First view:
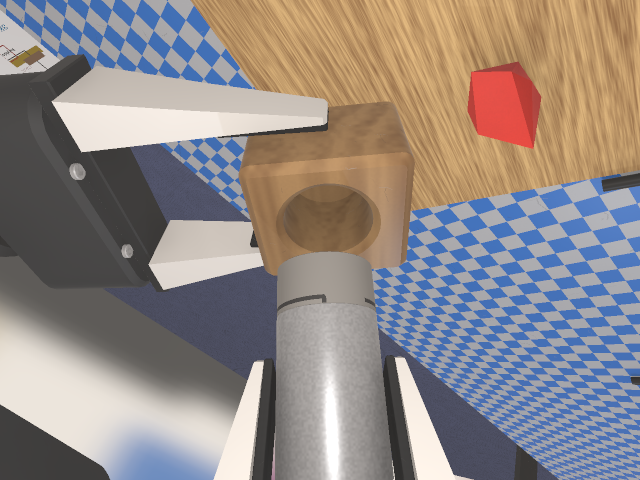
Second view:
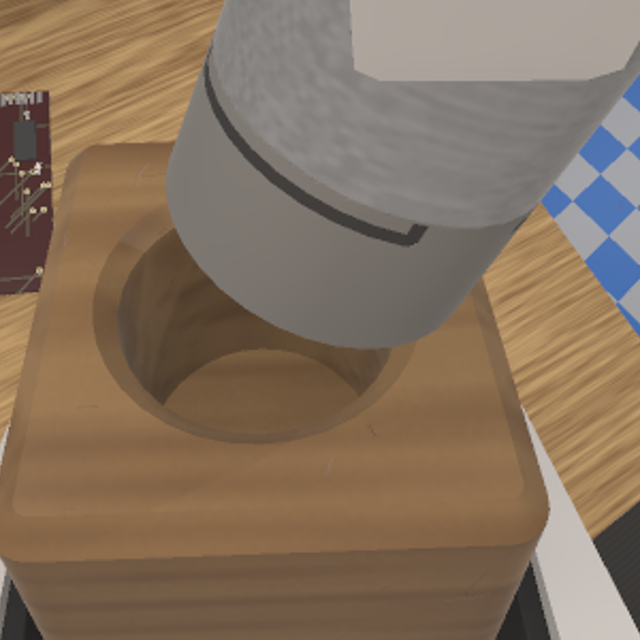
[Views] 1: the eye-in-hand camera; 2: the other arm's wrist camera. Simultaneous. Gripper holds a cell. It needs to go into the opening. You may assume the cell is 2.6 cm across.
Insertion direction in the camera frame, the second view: [0.03, 0.76, 0.65]
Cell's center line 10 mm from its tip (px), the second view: (367, 124)

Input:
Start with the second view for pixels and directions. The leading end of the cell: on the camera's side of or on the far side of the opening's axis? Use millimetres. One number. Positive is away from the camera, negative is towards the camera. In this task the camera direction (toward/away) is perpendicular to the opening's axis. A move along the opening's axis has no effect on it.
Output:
-1.6

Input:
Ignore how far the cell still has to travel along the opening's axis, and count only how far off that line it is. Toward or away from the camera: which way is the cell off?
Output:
Toward the camera
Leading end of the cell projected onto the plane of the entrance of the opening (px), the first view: (323, 240)
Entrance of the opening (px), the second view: (256, 290)
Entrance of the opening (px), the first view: (328, 226)

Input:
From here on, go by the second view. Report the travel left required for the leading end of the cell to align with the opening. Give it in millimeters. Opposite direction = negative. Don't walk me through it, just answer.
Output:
5.4

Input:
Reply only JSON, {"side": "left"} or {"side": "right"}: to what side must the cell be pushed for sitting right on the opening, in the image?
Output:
{"side": "left"}
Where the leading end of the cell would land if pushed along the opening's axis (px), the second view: (315, 305)
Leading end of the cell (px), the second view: (318, 214)
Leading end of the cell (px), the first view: (324, 270)

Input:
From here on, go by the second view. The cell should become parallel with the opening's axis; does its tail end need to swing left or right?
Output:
Left

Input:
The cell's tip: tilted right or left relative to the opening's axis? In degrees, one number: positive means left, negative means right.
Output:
20
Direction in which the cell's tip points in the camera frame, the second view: [-0.31, 0.73, 0.61]
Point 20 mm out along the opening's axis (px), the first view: (330, 279)
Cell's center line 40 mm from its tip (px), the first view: (332, 431)
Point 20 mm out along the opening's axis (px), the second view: (250, 126)

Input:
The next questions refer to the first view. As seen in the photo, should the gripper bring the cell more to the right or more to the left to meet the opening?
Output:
It should bring it more to the right.

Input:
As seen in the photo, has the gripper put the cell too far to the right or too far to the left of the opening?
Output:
It has put it too far to the left.
